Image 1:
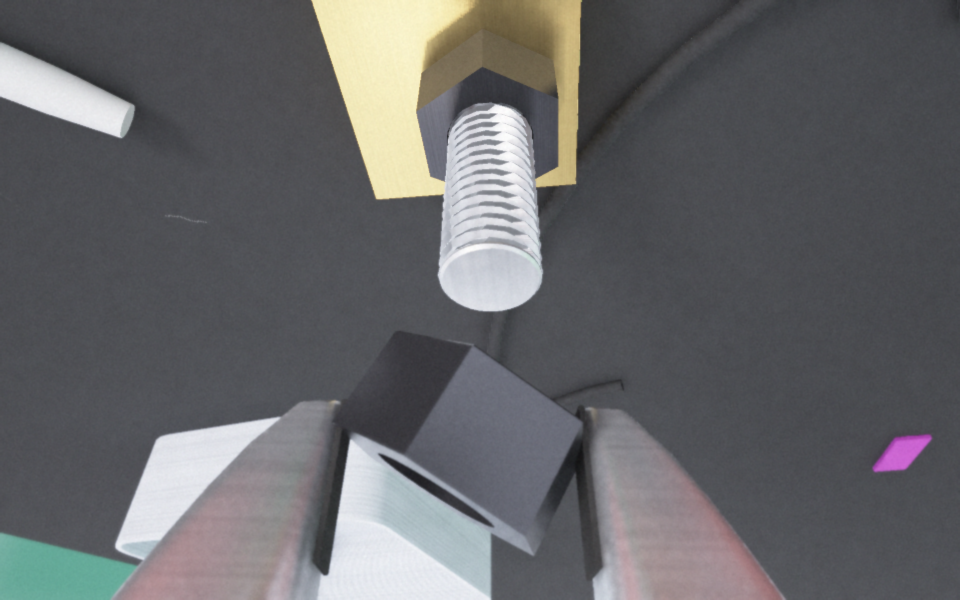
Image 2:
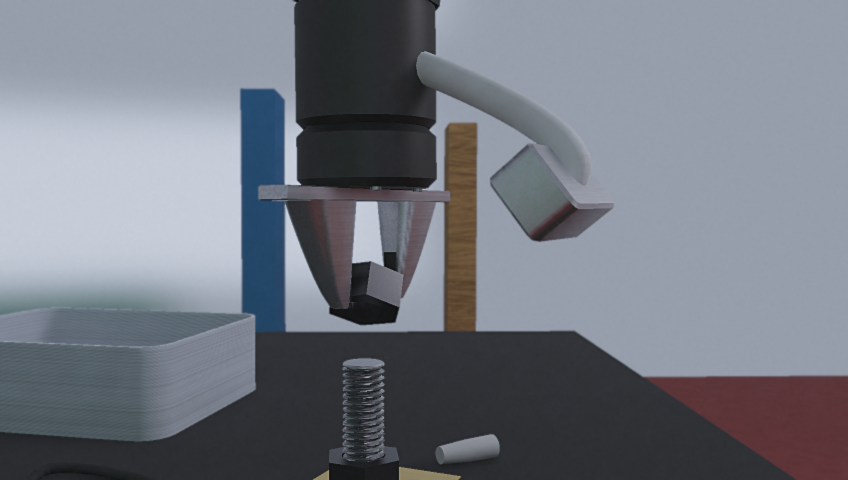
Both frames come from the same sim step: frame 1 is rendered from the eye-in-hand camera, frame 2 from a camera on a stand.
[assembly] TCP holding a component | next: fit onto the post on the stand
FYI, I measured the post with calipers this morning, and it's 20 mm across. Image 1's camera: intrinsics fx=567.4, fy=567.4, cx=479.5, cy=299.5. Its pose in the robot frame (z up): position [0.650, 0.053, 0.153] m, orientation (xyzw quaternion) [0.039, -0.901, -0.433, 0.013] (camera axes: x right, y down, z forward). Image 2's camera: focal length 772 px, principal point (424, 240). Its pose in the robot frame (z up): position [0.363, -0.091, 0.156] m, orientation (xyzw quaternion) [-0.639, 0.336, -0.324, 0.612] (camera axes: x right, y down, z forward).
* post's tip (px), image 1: (490, 281)
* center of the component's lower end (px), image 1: (491, 395)
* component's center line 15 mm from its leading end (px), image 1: (442, 478)
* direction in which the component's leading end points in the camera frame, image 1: [0.50, -0.77, 0.39]
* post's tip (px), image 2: (363, 362)
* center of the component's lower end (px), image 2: (363, 311)
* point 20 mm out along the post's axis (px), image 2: (363, 319)
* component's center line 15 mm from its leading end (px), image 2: (367, 282)
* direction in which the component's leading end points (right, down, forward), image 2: [-0.09, 0.87, -0.48]
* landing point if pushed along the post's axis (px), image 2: (363, 362)
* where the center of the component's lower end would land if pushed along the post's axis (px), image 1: (490, 281)

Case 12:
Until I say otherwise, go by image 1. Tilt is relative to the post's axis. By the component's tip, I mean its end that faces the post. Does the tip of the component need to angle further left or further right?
Further left

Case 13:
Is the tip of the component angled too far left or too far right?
Too far right

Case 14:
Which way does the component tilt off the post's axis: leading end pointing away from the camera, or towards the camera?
towards

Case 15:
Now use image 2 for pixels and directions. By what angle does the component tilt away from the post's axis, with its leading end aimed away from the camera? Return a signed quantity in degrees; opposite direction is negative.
-31

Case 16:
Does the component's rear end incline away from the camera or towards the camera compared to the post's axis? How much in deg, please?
away, 31 degrees

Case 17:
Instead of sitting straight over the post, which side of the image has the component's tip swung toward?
Left

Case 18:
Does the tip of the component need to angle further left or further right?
Further right
